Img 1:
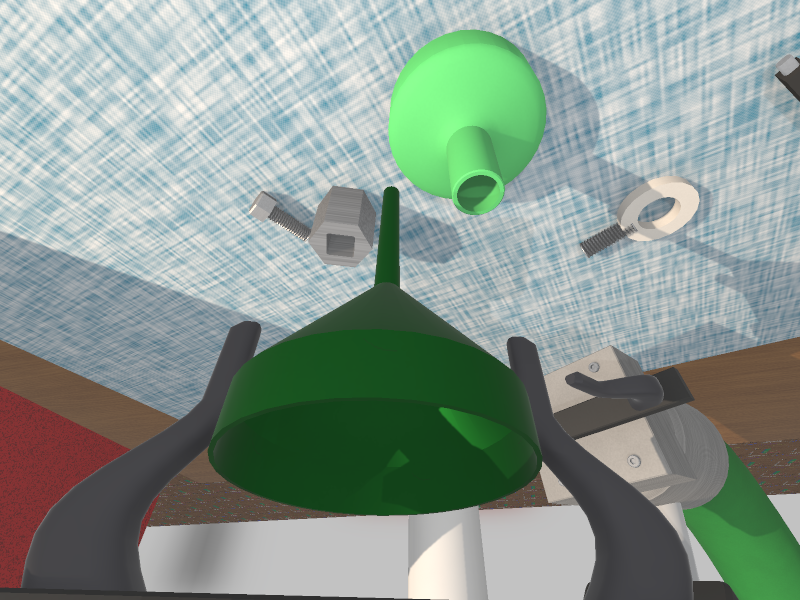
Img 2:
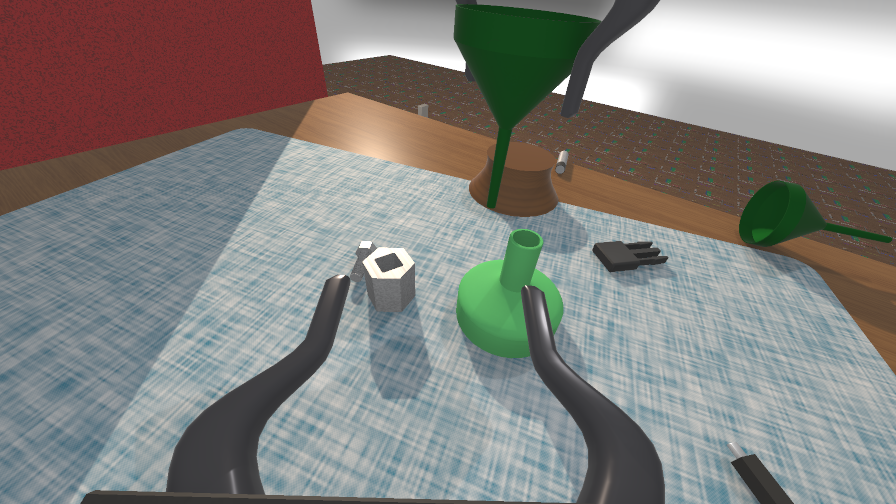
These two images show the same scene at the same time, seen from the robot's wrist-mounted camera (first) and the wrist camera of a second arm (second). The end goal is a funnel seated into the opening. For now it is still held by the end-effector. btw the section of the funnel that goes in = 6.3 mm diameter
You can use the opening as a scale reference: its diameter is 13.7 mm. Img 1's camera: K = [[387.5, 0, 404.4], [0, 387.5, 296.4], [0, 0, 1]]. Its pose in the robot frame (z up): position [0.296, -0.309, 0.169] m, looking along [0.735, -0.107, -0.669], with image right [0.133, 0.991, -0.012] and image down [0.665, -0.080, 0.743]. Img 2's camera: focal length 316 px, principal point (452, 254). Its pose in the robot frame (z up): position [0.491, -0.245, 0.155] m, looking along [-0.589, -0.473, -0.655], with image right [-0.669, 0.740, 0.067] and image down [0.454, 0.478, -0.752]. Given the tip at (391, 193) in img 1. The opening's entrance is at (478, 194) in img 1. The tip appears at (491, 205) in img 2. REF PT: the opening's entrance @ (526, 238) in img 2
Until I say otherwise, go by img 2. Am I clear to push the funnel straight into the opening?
No. Shift the funnel 22 mm right and 18 mm closer to the camera. Then push it straight in.
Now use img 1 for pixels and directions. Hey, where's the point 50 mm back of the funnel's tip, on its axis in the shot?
(385, 316)
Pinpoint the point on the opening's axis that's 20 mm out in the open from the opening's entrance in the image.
(486, 233)
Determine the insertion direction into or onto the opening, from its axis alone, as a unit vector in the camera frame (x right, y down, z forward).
[0.01, -0.74, 0.67]
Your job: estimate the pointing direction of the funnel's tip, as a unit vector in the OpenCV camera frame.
[0.00, -0.74, 0.68]
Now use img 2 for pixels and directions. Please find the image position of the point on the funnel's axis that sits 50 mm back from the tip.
(509, 109)
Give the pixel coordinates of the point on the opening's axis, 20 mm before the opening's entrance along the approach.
(536, 204)
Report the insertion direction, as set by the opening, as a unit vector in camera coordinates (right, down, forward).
[-0.07, 0.75, 0.66]
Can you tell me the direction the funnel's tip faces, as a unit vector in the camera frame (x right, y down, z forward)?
[-0.08, 0.75, 0.66]
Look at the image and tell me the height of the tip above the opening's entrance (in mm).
3 mm
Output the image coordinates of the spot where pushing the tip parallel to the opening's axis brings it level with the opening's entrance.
(490, 211)
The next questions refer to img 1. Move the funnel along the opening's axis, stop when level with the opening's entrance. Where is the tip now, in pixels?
(391, 187)
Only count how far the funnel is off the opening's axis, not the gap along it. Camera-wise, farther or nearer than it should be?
Nearer
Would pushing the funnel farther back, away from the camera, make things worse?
No
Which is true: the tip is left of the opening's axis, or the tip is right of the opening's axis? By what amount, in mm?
Left, 27 mm
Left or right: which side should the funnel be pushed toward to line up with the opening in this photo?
right
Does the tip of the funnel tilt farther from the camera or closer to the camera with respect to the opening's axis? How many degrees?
0°
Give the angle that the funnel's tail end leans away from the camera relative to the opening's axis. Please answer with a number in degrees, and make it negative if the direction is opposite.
0
